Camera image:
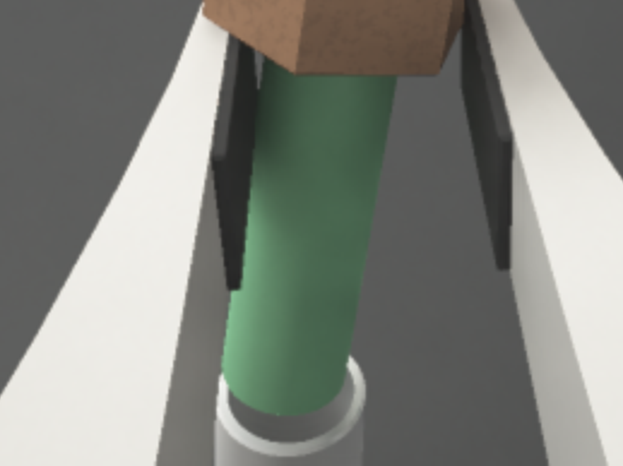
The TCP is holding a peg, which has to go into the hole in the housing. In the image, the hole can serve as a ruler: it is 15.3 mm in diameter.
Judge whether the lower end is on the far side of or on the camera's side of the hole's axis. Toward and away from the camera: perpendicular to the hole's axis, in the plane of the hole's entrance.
camera's side
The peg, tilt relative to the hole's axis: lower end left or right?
left
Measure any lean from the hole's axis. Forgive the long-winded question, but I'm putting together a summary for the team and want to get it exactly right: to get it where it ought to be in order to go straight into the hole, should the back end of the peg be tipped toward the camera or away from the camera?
Toward
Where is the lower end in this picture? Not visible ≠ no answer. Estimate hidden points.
(284,367)
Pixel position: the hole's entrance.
(291,389)
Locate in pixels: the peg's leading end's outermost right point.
(345,371)
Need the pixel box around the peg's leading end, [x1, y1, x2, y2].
[221, 324, 345, 415]
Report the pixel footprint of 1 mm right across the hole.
8.4
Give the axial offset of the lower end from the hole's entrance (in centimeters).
0.4 cm
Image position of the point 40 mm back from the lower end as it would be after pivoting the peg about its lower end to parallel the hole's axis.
(290,75)
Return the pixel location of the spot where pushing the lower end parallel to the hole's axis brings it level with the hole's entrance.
(283,393)
